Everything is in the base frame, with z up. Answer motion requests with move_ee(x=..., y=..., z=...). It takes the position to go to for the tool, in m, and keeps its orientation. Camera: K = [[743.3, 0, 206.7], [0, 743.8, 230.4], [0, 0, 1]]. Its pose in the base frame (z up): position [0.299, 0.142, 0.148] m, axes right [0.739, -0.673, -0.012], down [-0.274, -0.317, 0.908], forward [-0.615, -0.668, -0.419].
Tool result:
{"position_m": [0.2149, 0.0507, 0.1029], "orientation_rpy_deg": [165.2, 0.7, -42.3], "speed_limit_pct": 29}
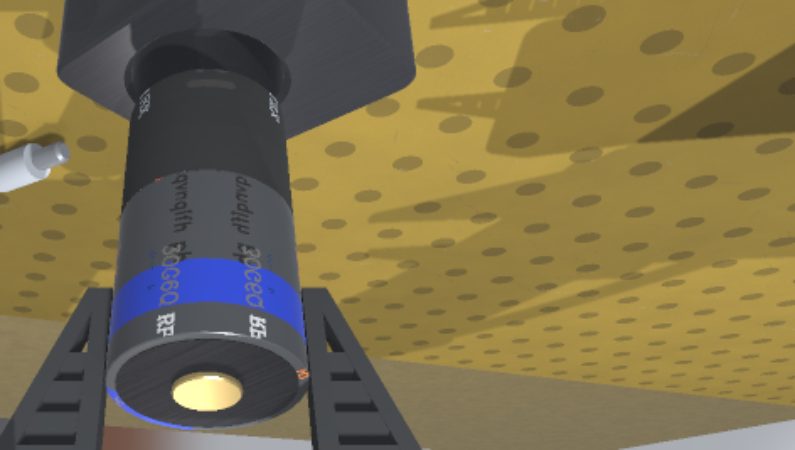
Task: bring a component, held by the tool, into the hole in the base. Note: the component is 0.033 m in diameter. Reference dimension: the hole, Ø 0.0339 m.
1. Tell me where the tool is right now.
[0.2149, 0.0507, 0.1029]
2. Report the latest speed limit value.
29%
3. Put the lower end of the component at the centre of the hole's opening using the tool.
move_ee(x=0.2148, y=0.0507, z=0.0911)
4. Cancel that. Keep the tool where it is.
move_ee(x=0.2149, y=0.0507, z=0.1029)
